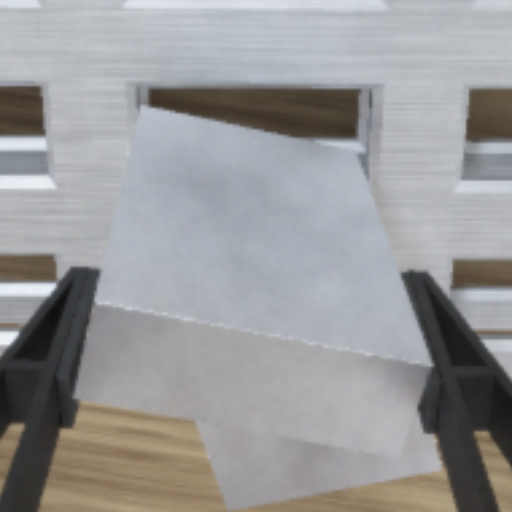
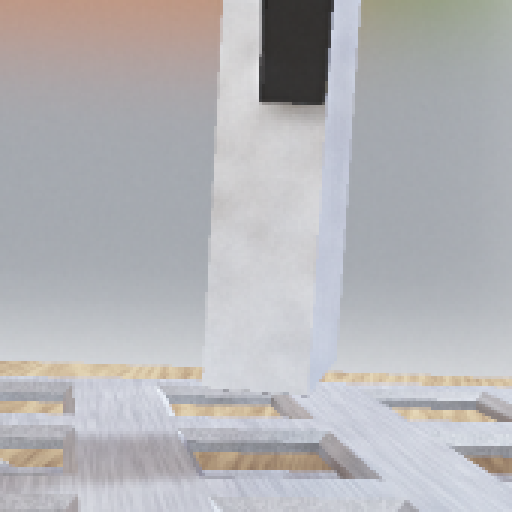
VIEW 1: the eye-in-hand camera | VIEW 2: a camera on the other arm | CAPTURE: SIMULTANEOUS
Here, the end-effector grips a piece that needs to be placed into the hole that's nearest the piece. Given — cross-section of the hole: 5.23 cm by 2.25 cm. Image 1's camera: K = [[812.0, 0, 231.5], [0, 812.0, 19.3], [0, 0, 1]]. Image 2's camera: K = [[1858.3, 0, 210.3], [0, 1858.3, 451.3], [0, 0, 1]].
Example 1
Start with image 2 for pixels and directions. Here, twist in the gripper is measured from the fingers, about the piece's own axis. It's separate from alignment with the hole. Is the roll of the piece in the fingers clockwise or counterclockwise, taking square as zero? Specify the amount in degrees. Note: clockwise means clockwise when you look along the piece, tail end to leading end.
Clockwise, 13°
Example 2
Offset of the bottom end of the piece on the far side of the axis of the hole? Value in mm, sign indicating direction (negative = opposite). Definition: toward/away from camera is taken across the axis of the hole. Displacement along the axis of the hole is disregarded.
2.9
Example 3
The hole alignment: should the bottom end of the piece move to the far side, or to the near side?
Near side
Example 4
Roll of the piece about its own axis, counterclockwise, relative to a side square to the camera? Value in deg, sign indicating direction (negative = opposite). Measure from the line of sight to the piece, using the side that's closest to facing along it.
-7
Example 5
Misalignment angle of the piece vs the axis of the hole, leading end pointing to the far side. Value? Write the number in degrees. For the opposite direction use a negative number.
2
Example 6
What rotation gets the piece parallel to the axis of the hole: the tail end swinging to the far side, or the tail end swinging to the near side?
Far side
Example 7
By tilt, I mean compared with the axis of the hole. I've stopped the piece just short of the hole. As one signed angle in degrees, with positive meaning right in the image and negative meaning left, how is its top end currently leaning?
2°
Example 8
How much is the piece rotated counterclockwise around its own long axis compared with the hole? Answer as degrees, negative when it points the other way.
-13
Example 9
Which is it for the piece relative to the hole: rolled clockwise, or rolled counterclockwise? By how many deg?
Clockwise, 13°
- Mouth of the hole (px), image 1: (254, 138)
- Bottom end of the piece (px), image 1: (240, 161)
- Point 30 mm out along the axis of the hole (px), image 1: (254, 210)
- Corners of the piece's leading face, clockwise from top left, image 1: (140, 105), (355, 150), (335, 215), (126, 172)
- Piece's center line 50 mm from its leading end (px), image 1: (248, 314)
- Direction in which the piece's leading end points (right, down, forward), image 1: [-0.01, -0.29, 0.96]
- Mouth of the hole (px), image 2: (270, 451)
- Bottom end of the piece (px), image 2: (274, 373)
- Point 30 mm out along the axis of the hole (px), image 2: (276, 258)
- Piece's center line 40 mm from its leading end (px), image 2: (289, 115)
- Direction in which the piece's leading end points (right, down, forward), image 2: [-0.06, 0.98, 0.17]
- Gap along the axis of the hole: 11.9 mm
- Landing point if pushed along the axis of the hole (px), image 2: (271, 448)
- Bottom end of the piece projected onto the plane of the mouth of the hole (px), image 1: (241, 135)
